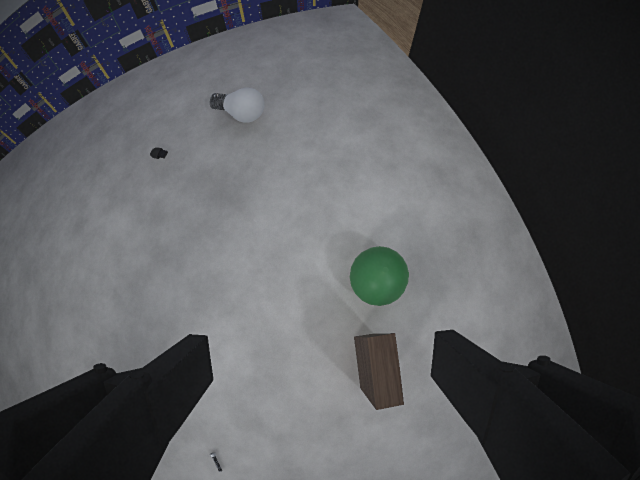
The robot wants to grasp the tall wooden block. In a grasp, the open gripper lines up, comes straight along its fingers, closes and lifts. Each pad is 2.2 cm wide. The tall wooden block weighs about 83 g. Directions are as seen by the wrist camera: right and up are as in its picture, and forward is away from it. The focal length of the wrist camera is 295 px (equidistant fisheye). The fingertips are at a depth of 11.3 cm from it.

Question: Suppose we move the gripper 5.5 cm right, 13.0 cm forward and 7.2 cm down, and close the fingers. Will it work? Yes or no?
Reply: Yes
